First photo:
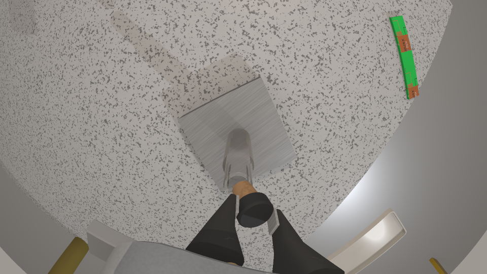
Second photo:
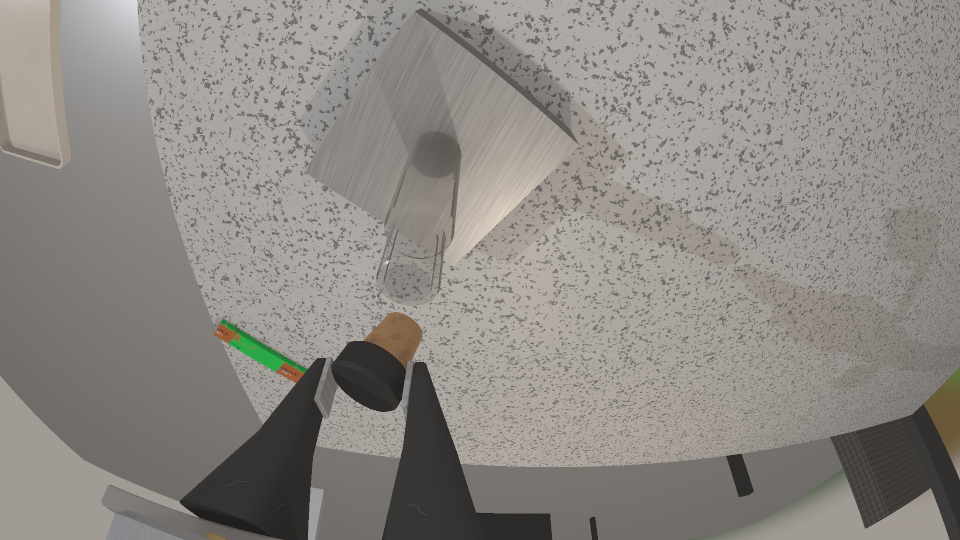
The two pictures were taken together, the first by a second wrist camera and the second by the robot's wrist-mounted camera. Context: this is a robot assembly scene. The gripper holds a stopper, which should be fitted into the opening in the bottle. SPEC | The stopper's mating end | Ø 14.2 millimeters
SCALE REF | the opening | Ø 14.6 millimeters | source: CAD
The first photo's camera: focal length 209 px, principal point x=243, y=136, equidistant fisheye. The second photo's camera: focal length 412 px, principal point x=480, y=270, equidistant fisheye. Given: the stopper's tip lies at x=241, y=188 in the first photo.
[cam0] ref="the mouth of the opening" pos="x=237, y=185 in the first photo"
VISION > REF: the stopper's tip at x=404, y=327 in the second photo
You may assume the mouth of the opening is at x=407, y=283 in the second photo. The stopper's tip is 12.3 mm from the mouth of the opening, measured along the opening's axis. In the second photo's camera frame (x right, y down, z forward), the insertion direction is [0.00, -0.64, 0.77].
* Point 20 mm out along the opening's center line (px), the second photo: x=398, y=334
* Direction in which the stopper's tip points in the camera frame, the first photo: [-0.34, -0.43, 0.84]
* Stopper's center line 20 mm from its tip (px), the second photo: x=368, y=380

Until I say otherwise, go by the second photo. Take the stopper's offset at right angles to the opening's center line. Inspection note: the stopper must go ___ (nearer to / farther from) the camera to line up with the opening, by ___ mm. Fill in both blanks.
Nearer to, 6 mm

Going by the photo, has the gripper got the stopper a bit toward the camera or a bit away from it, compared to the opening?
A bit away from the camera, 6 mm.

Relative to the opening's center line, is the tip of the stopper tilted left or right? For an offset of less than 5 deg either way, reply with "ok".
Right

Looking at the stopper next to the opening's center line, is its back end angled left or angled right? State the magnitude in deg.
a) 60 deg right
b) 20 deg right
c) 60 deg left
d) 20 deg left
d
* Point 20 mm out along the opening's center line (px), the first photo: x=237, y=203
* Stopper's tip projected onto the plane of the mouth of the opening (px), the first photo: x=241, y=178
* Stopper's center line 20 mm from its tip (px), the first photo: x=254, y=212
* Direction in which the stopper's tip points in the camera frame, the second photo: [0.36, -0.60, 0.72]
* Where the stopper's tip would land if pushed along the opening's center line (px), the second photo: x=409, y=297

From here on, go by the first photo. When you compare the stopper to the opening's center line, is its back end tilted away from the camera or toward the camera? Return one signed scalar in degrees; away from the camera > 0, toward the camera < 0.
9

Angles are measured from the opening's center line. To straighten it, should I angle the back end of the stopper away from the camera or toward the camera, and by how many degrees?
Toward the camera, 9 degrees
